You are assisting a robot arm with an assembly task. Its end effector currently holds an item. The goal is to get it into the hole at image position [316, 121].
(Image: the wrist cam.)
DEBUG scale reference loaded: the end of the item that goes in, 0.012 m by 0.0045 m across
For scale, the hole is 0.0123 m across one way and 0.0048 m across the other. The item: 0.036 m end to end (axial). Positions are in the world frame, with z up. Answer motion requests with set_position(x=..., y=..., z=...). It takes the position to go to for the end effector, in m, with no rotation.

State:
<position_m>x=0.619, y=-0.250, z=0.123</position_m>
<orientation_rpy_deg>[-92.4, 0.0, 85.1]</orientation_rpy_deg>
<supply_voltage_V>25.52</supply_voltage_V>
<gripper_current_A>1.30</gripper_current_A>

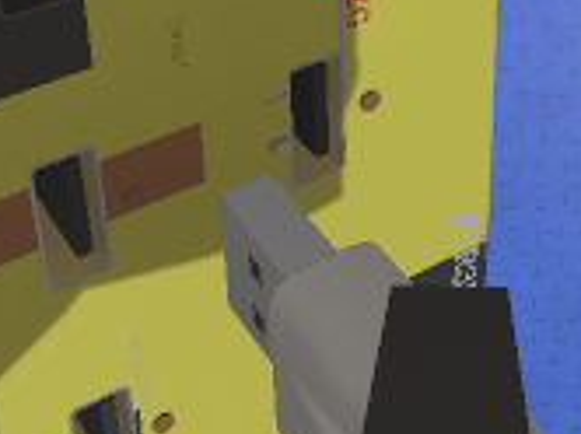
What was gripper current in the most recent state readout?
1.30 A
